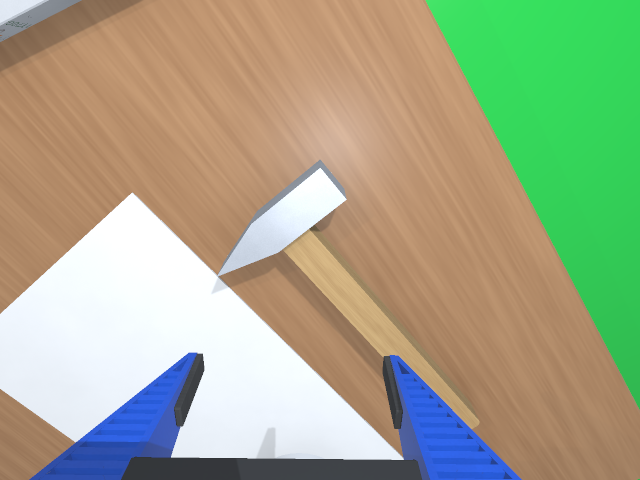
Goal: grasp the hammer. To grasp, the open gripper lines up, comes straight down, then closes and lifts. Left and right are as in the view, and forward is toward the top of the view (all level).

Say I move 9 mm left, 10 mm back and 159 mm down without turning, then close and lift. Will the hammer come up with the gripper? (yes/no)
no

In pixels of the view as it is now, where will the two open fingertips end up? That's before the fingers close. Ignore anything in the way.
(247, 233) and (339, 234)

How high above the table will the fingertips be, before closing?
3 mm
